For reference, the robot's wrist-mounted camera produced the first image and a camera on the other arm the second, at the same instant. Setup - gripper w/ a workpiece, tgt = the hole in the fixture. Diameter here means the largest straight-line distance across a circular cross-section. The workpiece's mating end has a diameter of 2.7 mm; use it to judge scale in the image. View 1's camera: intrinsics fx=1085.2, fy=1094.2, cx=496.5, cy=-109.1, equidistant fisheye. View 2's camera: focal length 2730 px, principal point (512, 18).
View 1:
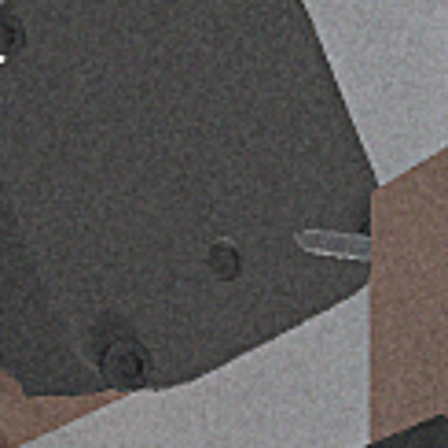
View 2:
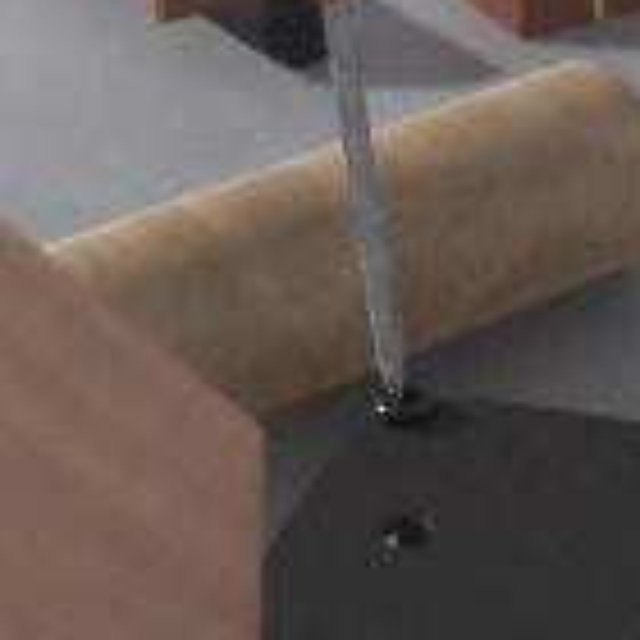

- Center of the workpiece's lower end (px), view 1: (293, 238)
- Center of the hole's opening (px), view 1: (225, 259)
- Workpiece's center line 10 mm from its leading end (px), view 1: (336, 244)
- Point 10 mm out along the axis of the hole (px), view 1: (267, 247)
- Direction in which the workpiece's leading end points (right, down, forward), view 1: [-0.63, 0.19, 0.75]
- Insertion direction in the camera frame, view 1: [-0.70, 0.40, 0.60]
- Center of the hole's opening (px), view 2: (405, 531)
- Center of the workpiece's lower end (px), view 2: (398, 404)
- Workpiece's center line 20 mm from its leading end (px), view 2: (366, 203)
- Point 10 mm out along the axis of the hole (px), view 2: (401, 444)
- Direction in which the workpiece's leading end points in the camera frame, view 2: [0.14, 0.97, 0.19]
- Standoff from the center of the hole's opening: 15.1 mm
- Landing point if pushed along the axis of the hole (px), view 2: (404, 535)
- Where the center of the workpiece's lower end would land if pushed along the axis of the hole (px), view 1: (229, 256)
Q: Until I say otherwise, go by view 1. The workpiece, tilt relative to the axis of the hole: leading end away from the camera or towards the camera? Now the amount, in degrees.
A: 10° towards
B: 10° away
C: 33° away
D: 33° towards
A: B
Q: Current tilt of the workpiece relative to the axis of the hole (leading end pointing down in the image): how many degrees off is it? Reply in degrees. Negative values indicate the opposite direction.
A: -12
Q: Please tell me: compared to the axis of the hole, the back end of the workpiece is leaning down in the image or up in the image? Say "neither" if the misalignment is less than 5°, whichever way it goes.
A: Down
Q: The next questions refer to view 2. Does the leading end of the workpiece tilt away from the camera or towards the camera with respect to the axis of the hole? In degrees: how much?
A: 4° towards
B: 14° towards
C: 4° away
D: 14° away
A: B
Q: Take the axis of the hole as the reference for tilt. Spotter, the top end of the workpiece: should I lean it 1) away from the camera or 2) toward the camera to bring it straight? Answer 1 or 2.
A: 2
